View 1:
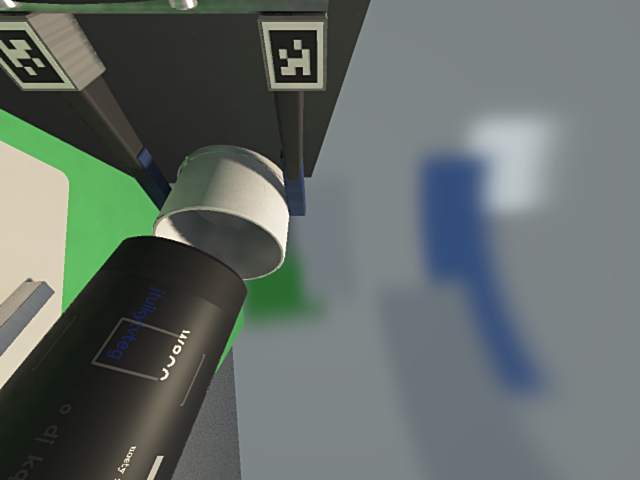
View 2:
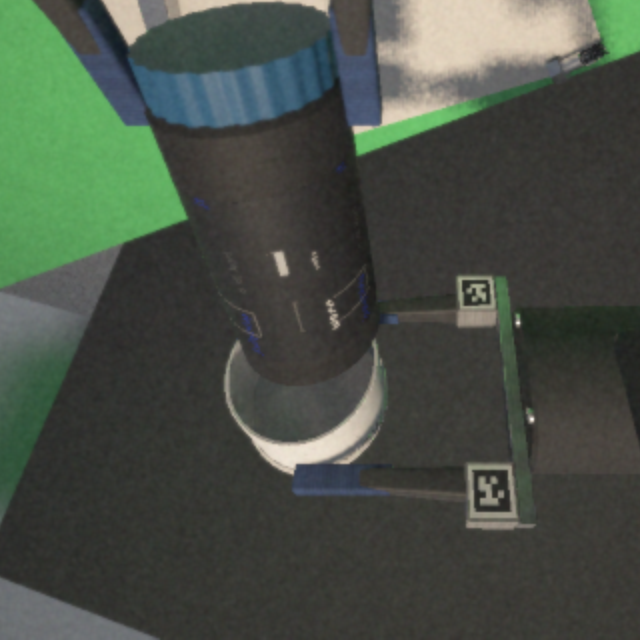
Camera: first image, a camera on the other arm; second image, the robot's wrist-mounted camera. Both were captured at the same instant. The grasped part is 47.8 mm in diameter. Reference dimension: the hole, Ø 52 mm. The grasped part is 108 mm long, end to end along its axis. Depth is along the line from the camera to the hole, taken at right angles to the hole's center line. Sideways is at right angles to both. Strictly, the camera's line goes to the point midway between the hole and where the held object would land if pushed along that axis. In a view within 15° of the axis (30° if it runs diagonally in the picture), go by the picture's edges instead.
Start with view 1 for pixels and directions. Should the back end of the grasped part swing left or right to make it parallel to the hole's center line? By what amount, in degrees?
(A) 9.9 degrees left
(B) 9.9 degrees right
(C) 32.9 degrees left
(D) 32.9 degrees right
B
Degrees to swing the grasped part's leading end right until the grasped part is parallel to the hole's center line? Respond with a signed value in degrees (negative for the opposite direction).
-9.9
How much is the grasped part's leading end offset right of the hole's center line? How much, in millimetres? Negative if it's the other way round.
-9
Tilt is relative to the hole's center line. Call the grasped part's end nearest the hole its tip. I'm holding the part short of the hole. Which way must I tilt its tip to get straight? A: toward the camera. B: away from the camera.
B
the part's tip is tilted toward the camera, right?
yes
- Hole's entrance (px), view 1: [222, 251]
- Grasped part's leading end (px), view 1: [190, 269]
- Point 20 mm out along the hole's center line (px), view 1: [209, 293]
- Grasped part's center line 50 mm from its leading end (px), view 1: [101, 423]
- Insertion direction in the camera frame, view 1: [0.00, -0.80, 0.60]
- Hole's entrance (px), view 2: [302, 361]
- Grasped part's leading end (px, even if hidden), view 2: [313, 325]
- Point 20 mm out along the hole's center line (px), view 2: [290, 338]
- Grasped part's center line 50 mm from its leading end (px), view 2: [284, 220]
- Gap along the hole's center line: 12 mm
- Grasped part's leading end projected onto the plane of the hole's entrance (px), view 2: [318, 340]
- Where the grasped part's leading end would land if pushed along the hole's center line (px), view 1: [199, 244]
